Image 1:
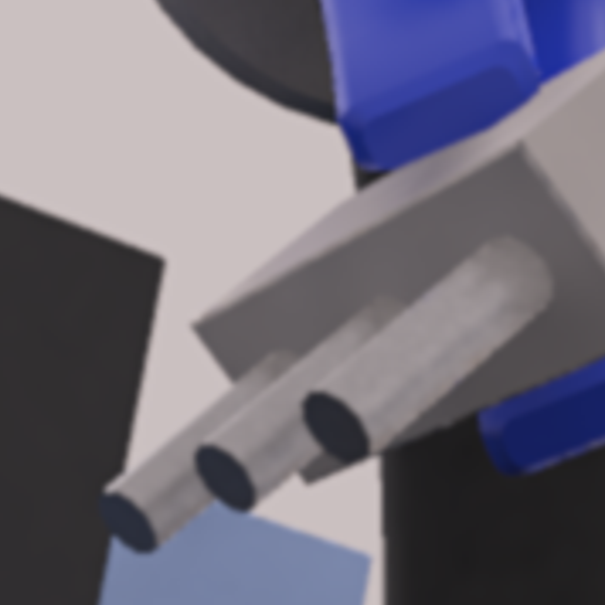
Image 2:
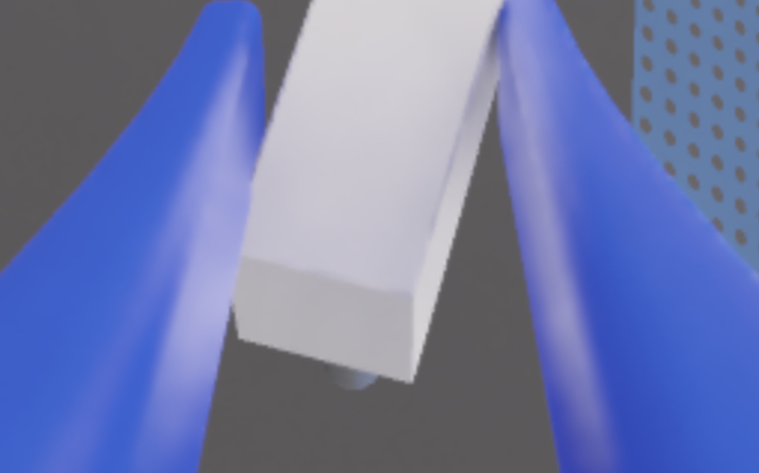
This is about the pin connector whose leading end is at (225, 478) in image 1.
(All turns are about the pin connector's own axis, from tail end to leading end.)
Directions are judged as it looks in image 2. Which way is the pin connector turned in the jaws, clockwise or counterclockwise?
Clockwise

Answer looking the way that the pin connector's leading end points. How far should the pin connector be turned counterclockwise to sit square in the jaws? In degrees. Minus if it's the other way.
16

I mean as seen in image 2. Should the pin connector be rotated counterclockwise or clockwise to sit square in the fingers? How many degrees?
Counterclockwise, 16°

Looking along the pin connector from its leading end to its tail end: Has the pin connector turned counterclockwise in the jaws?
Yes
